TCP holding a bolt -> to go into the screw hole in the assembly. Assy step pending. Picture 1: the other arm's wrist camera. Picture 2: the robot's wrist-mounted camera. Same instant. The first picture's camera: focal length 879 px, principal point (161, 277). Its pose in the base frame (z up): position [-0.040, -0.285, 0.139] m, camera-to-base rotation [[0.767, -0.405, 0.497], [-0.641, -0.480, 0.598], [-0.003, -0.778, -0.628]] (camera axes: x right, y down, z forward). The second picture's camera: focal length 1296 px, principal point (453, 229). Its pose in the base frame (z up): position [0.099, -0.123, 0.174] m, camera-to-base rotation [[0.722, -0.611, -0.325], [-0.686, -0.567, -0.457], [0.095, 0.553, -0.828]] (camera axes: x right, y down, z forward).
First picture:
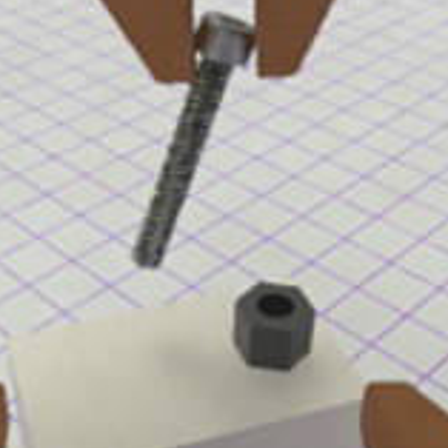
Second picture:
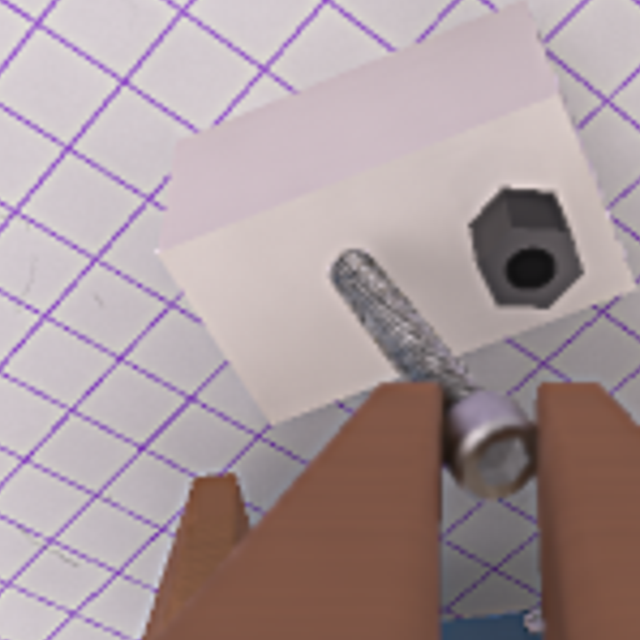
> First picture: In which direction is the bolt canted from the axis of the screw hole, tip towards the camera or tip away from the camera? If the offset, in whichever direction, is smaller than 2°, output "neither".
towards

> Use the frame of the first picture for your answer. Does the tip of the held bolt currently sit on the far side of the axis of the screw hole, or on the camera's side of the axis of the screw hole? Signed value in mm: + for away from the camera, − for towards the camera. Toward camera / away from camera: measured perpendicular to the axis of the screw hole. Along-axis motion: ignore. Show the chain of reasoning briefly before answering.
The first picture: tip at (145, 261), screw hole at (275, 305)
The second picture: tip at (350, 269), screw hole at (530, 269)
Let g be the gap along the axis, d the offset away from the first picture's camera, and s the offset to the right in the first picture
s ≈ -23.0 mm
In the first picture it looks 5.3 mm out along the axis: 0.76 g + 0.64 d + 0.06 s = 5.3
In the second picture it looks -5.2 mm out along the axis: 0.6 g - 0.78 d + 0.19 s = -5.2
Solving: g = 4.8 mm, d = 4.7 mm
So: 4.7

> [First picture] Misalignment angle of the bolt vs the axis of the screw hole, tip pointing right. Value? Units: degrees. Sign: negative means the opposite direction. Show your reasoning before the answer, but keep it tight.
Tip at (145, 261)
30 mm back along its center line: (201, 106)
If it were straight, that would be at (142, 108)
The difference has a component of 57.2 px right
At about 6.37 px/mm, that's 57.2 / 6.37 = 9.0 mm
Its rear end leans asin(9.0 / 30) = 17° that way, so its tip points left
So: -17

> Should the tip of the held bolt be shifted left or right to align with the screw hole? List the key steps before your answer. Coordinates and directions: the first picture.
Tip at (145, 261), screw hole at (275, 305)
Gap along the axis ≈ 4.8 mm
Pushed straight in, it lands at (145, 282)
Its miss has a component of 130.7 px left
Scale that way ≈ 5.68 px/mm
Offset = 130.7 / 5.68 = 23.0 mm
So: right
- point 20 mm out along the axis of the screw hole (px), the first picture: (285, 210)
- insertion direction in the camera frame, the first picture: [0.00, 0.78, 0.63]
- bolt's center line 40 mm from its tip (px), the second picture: (484, 439)
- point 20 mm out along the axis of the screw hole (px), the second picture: (555, 369)
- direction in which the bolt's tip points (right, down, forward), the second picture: [-0.39, -0.38, 0.84]
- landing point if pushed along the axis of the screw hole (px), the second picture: (349, 247)
